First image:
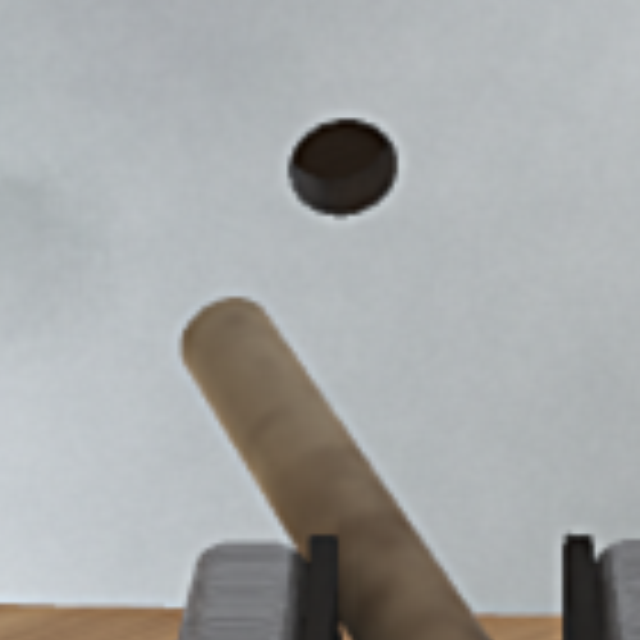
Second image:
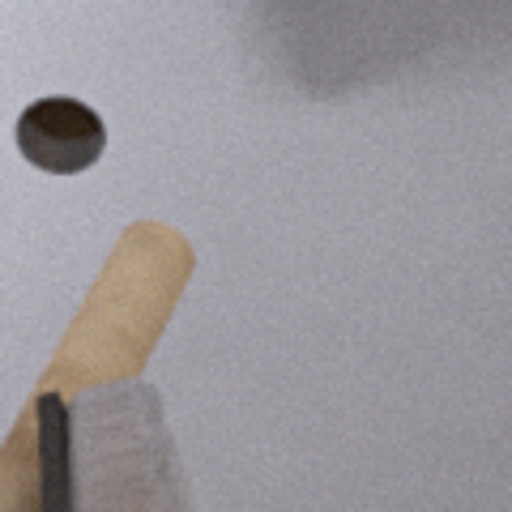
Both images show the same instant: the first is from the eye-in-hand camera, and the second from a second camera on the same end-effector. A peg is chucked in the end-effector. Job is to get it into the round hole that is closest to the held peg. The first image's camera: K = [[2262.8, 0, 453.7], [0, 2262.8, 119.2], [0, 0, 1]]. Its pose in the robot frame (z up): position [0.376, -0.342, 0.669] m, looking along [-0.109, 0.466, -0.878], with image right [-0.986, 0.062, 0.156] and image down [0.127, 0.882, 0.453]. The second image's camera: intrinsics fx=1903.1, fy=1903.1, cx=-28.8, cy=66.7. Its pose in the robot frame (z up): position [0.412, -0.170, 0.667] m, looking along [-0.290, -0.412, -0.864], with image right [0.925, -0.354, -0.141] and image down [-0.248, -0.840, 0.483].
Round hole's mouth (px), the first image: (343, 168)
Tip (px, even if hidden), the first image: (223, 335)
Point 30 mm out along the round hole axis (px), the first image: (392, 374)
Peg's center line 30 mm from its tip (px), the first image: (386, 588)
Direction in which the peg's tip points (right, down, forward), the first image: [-0.41, -0.43, 0.81]
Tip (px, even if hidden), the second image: (158, 249)
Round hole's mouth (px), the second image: (60, 135)
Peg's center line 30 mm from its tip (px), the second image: (29, 491)
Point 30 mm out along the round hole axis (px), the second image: (23, 322)
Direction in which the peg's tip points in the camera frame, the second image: [0.39, -0.51, 0.77]
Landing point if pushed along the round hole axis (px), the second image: (172, 112)
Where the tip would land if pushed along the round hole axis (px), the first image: (204, 180)

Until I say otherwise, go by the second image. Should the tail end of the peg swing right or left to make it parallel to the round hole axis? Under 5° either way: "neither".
Right

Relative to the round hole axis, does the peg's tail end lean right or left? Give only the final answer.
Left

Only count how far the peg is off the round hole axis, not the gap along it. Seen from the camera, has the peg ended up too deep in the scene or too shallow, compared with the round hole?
Too shallow

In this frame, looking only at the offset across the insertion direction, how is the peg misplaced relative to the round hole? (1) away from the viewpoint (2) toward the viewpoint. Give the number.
2

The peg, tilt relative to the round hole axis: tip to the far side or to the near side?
Near side
